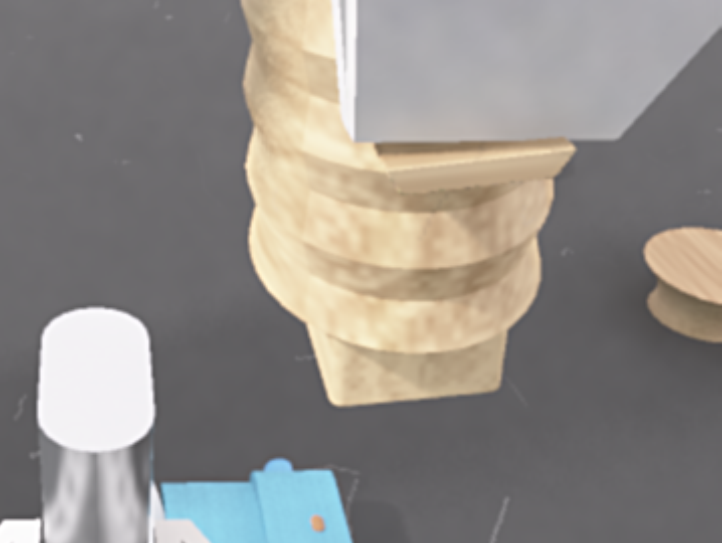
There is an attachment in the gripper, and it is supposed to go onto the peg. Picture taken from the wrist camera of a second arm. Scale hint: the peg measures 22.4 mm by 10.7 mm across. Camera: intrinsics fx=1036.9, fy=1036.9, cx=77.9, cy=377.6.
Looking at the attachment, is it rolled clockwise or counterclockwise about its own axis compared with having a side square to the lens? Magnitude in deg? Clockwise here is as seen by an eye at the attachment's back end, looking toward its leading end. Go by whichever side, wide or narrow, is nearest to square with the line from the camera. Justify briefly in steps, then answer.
Across its leading end, its midline runs from [306, 326] to [459, 310]
Square to the camera, that would run from [306, 315] to [462, 320]
So it's rolled about 14° counterclockwise
So: counterclockwise, 14°
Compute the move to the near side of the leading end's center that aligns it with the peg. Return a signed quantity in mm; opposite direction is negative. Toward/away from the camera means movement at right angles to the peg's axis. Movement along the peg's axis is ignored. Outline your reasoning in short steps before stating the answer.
Leading end at [382, 318], peg at [95, 373]
Gap along the axis ≈ 2.4 mm
Pushed straight on, it lands at [378, 337]
Its miss has a component of 62.0 px to the far side
Scale that way ≈ 6.02 px/mm
Offset = 62.0 / 6.02 = 10.3 mm
So: 10.3
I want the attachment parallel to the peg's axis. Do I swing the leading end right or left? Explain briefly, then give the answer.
Leading end at [382, 318]
10 mm back along its center line: [387, 229]
If it were straight, that would be at [400, 230]
The difference has a component of 12.9 px left
At about 11.04 px/mm, that's 12.9 / 11.04 = 1.2 mm
Its back end leans asin(1.2 / 10) = 7° that way, so its leading end points right
So: left
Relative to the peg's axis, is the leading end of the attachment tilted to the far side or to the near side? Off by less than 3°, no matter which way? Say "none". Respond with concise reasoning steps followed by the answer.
Leading end at [382, 318]
10 mm back along its center line: [387, 229]
If it were straight, that would be at [400, 230]
The difference has a component of 0.0 px to the far side
At about 5.38 px/mm, that's 0.0 / 5.38 = 0.0 mm
Its back end leans asin(0.0 / 10) = 0° that way
So: none
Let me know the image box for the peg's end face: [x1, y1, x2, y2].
[38, 309, 153, 450]
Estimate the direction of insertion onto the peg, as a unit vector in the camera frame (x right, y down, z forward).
[0.02, 0.79, 0.62]
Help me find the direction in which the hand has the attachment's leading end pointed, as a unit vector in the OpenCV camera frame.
[0.13, 0.79, 0.60]
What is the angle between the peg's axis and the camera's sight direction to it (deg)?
52°
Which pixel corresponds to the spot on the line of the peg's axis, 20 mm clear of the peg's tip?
[93, 188]
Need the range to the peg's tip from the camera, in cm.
10.1 cm
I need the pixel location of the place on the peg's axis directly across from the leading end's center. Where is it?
[95, 353]
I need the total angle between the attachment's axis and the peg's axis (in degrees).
7°
